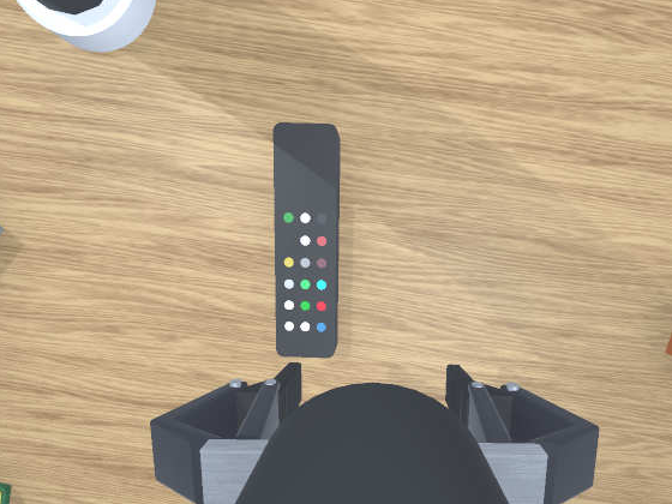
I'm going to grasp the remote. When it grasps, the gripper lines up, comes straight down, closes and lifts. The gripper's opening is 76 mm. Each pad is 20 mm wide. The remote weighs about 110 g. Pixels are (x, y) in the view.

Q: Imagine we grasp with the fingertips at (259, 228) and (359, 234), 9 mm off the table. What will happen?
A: It's held firmly, and lifts cleanly.
